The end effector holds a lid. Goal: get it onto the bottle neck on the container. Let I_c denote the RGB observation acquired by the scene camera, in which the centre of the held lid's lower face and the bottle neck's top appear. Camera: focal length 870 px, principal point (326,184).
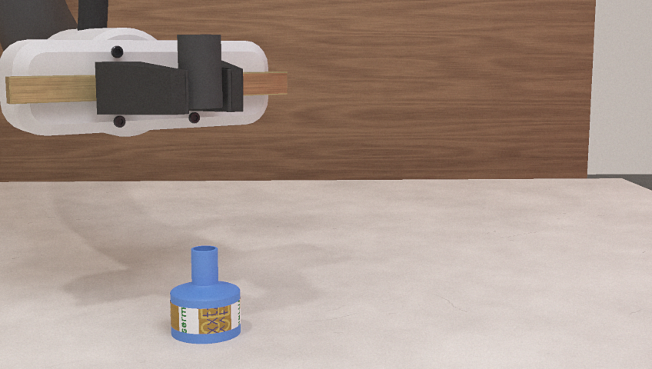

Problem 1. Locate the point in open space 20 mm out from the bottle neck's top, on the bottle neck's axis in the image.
(203,198)
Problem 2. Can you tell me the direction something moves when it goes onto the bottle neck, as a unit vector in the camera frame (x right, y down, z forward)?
[0.00, 0.99, 0.16]
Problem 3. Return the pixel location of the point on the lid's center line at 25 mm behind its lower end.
(199,41)
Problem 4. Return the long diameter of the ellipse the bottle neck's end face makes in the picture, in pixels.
27 px
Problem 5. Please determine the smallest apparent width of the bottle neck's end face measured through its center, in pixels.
6 px
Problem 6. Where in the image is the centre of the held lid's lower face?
(201,107)
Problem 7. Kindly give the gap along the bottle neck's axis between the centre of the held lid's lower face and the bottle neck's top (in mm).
55.6 mm
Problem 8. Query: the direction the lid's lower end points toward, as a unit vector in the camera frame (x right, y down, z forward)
[0.01, 0.99, 0.16]
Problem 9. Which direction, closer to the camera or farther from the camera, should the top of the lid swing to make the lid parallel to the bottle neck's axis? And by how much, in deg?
0°
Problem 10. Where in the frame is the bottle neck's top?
(204,248)
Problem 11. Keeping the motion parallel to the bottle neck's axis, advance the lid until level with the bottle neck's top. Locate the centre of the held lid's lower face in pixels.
(204,248)
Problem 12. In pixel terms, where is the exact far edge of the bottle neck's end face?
(204,245)
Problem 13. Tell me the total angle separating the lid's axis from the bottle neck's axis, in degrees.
0°
